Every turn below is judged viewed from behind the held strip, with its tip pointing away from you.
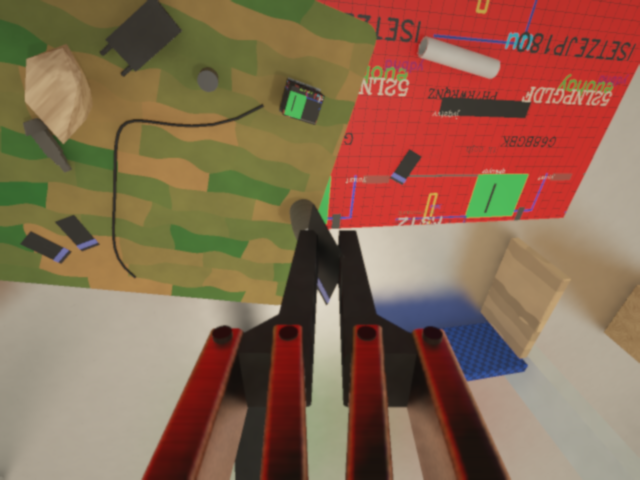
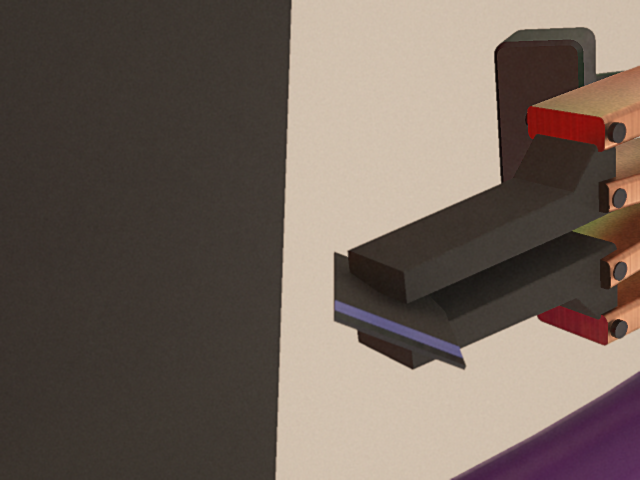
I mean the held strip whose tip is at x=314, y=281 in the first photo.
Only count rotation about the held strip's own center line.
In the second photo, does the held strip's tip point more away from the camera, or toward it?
Toward
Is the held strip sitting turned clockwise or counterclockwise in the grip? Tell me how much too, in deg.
Counterclockwise, 28°
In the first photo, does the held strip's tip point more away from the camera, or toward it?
Away
